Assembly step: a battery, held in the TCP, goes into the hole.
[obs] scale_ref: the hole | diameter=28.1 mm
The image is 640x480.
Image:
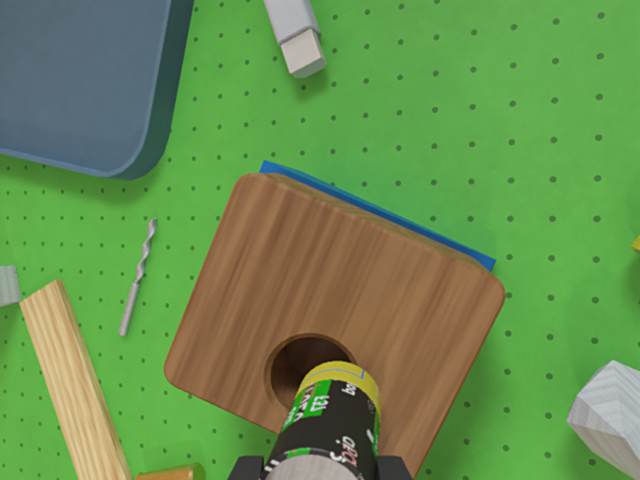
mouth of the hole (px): (311, 380)
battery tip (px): (339, 400)
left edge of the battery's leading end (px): (299, 389)
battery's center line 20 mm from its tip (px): (331, 433)
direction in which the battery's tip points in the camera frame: [0.15, -0.14, 0.98]
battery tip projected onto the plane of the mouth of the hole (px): (340, 393)
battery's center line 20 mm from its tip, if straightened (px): (334, 432)
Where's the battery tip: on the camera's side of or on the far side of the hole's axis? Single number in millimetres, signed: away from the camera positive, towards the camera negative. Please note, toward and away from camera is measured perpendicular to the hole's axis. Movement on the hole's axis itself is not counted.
1.7
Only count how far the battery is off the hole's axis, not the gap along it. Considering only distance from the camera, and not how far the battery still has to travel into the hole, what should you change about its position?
Move it closer to the camera
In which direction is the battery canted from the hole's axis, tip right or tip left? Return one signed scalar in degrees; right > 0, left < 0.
2
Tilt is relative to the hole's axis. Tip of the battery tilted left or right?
Right
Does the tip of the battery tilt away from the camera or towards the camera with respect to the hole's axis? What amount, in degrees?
2° towards
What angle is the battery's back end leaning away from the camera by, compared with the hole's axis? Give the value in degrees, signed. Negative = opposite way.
2
